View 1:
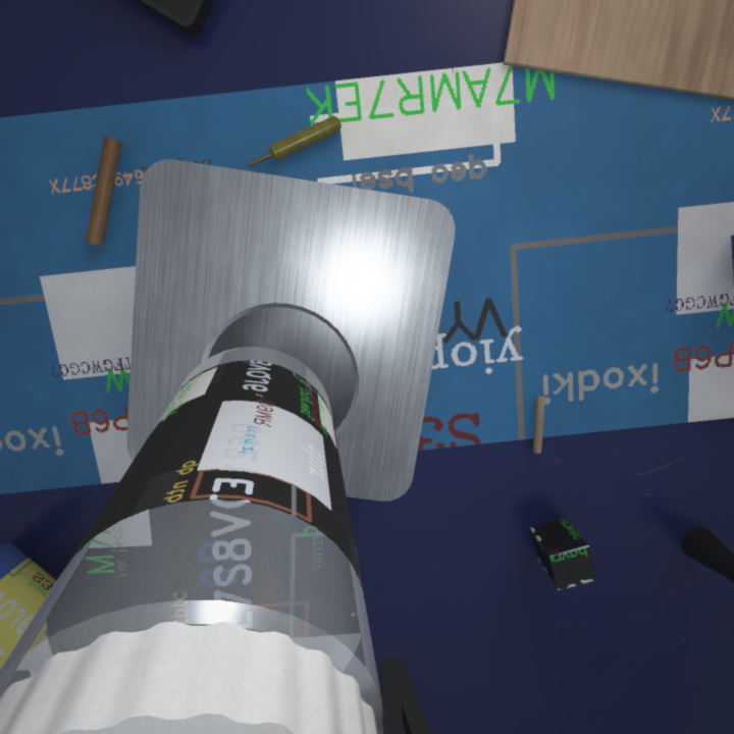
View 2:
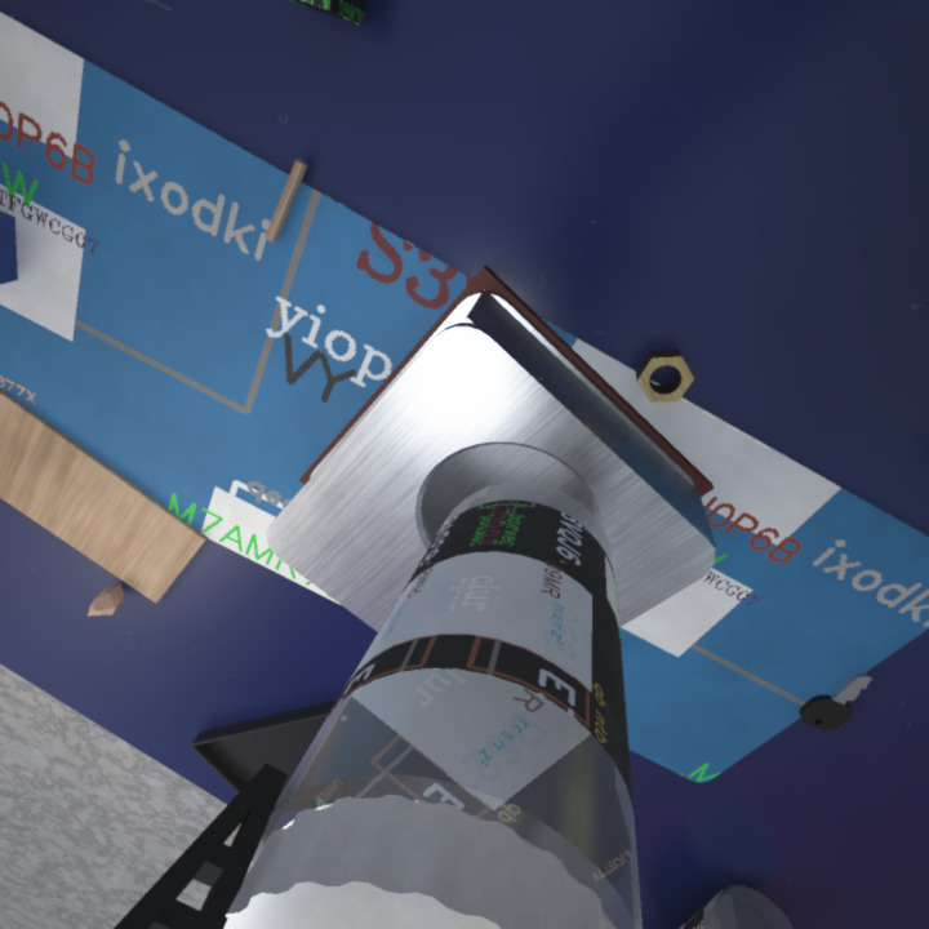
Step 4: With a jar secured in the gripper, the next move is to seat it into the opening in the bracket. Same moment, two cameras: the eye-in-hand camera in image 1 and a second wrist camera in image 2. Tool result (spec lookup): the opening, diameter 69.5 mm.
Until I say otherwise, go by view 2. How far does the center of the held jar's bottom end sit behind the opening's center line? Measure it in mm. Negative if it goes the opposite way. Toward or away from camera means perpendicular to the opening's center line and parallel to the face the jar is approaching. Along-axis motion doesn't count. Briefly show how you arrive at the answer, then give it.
View 2: leading end at (523, 563), opening at (505, 524)
View 1: leading end at (255, 418), opening at (279, 383)
Let g be the gap along the axis, d the offset away from view 2's camera, and s the offset to the right in view 2
s ≈ 8.7 mm
In view 2 it looks 11.9 mm out along the axis: 0.59 g + 0.81 d - 0.03 s = 11.9
In view 1 it looks 1.0 mm across the axis (right is positive): -0.92 d - 0.4 s = 1.0
Solving: g = 27.3 mm, d = -4.9 mm
Final answer: -4.9

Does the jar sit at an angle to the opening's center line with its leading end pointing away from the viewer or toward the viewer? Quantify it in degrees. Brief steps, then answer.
If it were straight, the jar would be seen about 39° from end-on
It's seen about 28° from end-on
Its rear end leans 39 - 28 = 11° toward the viewer, so its leading end points away from the viewer
Final answer: 11 deg away

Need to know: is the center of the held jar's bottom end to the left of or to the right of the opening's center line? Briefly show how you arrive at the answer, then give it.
Leading end at (523, 563), opening at (505, 524)
Gap along the axis ≈ 27.5 mm
Pushed straight in, it lands at (529, 518)
Its miss has a component of 22.4 px to the right
Scale that way ≈ 2.58 px/mm
Offset = 22.4 / 2.58 = 8.7 mm
Final answer: Right

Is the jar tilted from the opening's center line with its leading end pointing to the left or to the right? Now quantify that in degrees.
3 deg right
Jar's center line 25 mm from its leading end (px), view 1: (249, 448)
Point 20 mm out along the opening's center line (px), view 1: (271, 393)
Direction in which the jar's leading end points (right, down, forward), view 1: [-0.15, -0.33, 0.93]
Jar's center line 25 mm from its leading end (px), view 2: (514, 601)
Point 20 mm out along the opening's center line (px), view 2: (499, 556)
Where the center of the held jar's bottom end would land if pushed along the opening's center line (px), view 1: (268, 400)

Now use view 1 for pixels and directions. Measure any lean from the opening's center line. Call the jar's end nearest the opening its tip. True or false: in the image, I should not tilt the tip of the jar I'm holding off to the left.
True

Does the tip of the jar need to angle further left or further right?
Further right

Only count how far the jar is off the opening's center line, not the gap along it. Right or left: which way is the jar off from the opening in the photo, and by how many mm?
Left, 5.5 mm

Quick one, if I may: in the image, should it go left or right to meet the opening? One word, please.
right
